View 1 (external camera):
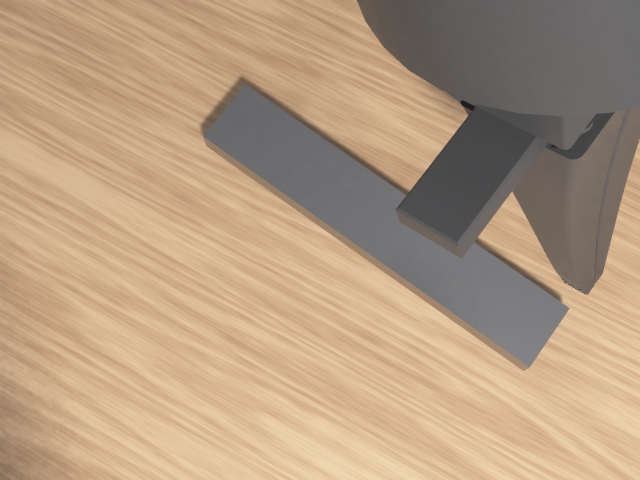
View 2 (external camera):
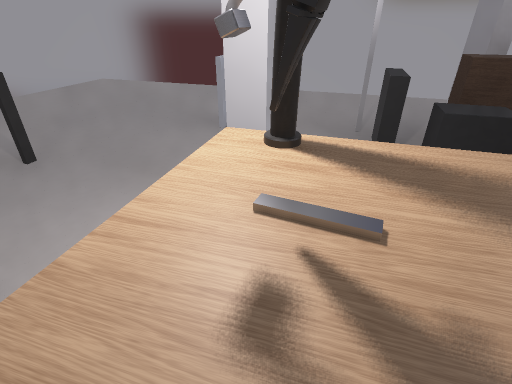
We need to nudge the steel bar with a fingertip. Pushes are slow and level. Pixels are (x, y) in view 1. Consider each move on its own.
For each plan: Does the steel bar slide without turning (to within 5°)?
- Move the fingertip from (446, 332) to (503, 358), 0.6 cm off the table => Yes.
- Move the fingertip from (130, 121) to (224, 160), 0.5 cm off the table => Yes.
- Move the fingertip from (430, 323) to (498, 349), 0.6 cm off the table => Yes.
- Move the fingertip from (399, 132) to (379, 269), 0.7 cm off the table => Yes.
